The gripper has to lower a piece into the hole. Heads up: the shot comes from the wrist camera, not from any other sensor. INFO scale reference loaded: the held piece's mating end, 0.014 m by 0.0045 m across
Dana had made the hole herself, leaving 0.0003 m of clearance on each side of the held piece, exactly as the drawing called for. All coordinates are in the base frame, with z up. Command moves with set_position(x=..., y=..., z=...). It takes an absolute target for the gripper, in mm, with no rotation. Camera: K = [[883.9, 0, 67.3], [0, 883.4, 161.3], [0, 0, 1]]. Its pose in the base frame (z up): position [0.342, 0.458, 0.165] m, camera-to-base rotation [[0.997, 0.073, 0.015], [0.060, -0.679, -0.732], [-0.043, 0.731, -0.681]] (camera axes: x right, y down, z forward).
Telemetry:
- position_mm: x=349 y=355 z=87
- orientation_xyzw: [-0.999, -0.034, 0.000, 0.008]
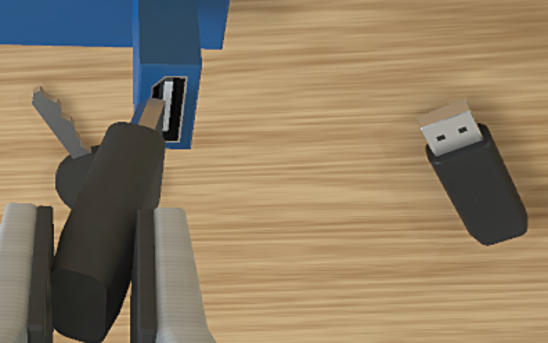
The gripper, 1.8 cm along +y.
set_position(x=349, y=373, z=87)
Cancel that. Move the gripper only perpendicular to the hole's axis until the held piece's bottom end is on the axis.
set_position(x=352, y=356, z=87)
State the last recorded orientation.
[-0.999, -0.034, 0.000, 0.008]
